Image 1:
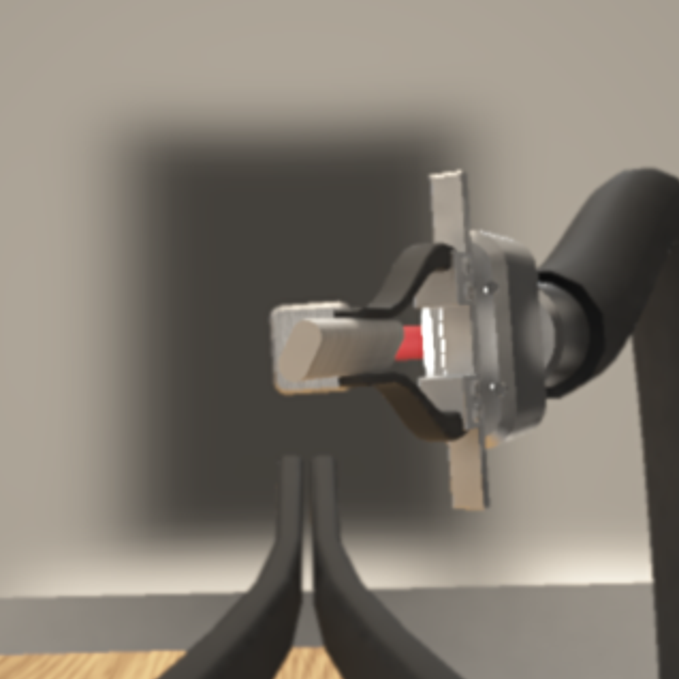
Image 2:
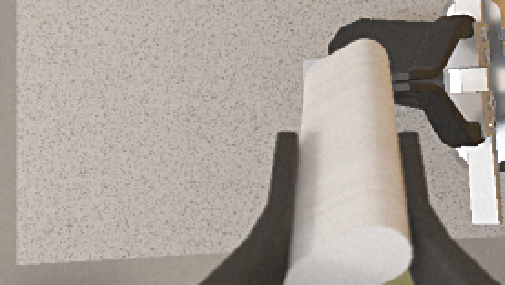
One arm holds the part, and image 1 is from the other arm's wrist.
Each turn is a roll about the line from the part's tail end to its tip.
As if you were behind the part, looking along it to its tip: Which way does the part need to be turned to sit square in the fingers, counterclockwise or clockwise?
clockwise

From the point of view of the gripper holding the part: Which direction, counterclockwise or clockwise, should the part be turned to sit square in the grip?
clockwise

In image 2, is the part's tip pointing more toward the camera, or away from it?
away

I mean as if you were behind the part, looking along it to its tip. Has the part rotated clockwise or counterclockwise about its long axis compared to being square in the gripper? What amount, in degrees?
counterclockwise, 32°

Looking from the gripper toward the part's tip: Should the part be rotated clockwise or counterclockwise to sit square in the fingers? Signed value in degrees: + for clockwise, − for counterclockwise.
32
